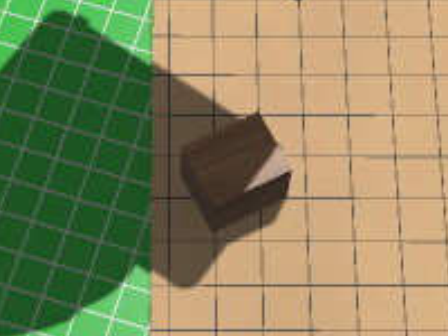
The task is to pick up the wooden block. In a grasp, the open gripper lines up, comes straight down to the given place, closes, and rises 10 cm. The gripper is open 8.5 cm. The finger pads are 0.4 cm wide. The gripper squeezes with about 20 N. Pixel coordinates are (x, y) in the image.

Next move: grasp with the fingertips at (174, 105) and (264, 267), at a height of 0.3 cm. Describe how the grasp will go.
It's held firmly, and lifts cleanly.
